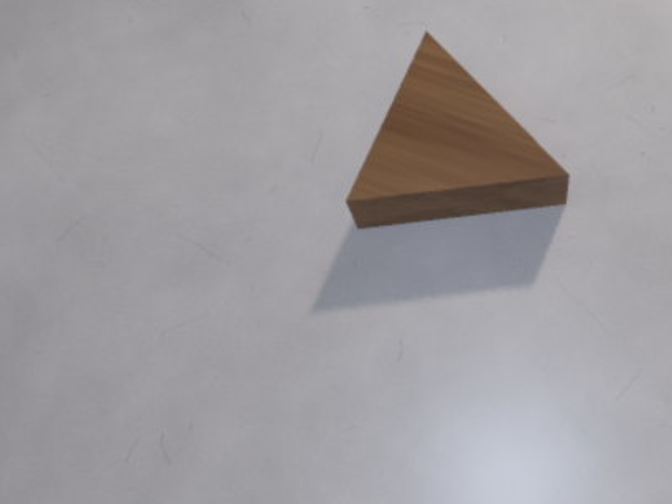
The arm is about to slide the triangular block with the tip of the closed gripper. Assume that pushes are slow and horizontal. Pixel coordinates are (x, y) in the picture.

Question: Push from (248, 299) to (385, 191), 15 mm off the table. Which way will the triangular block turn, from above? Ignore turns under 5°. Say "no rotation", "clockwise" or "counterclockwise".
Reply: no rotation
